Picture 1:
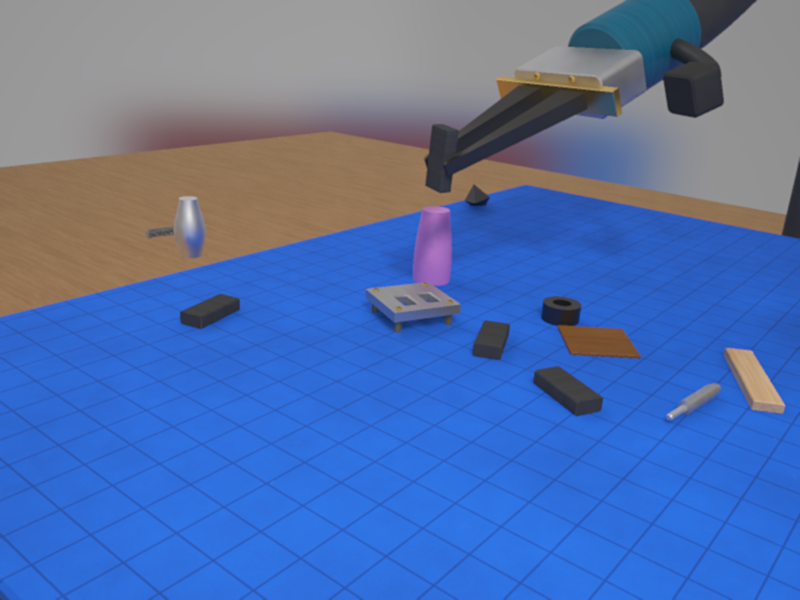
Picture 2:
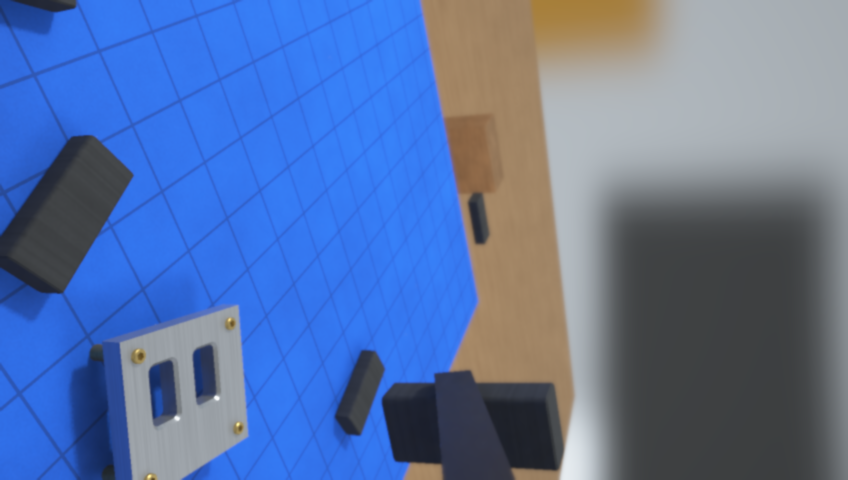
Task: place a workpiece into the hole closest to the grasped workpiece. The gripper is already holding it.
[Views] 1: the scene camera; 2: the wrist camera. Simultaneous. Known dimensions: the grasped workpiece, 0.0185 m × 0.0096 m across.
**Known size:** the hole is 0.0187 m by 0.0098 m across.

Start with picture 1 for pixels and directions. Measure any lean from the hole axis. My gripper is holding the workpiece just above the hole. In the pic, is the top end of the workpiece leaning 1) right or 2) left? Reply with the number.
1

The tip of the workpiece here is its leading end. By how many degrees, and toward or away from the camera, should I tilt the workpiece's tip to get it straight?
4 degrees, toward the camera.

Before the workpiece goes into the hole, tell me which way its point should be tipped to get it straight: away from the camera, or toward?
Toward

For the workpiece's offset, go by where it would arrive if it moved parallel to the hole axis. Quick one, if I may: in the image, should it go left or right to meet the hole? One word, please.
left

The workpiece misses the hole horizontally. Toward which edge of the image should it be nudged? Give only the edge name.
left
